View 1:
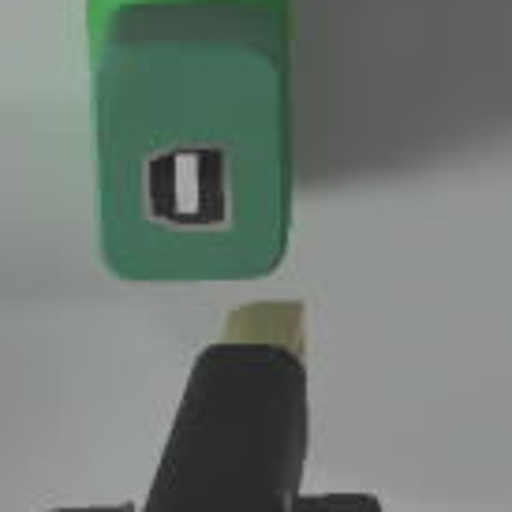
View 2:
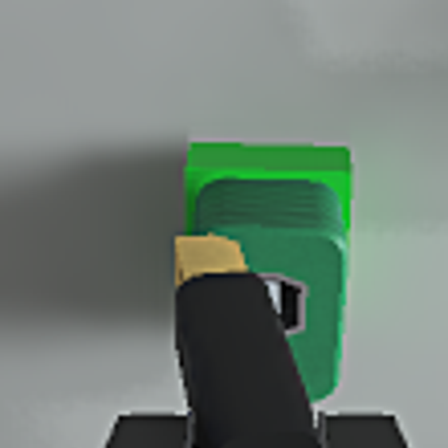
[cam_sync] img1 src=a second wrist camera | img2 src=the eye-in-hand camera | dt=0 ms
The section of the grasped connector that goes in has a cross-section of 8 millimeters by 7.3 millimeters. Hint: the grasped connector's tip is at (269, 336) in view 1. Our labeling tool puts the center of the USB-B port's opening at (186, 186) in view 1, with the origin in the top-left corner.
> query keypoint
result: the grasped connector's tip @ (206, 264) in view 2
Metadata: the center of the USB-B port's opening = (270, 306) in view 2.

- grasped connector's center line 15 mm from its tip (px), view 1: (247, 419)
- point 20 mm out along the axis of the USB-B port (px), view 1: (183, 276)
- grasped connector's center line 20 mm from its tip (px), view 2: (232, 357)
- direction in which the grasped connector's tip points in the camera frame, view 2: [-0.17, -0.25, 0.95]
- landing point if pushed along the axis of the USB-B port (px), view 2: (209, 225)
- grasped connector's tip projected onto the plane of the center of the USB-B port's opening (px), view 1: (264, 286)
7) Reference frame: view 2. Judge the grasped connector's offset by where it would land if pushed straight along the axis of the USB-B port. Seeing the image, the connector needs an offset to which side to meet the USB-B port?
The right
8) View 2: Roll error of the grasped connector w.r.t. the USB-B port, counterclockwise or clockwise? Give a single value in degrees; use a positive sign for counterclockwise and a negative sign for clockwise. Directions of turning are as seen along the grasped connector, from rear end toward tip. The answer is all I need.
2
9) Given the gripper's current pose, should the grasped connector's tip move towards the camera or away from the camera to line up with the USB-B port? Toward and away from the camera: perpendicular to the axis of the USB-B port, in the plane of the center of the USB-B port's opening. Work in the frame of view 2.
away
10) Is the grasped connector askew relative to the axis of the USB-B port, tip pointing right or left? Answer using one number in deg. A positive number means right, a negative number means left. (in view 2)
-10
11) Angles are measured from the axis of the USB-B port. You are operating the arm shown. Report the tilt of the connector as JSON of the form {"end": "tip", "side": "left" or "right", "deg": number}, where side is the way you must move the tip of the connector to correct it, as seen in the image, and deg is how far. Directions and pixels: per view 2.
{"end": "tip", "side": "right", "deg": 10}
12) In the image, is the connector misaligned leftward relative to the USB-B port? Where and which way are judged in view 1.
No
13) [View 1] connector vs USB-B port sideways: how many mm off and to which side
8 mm, right
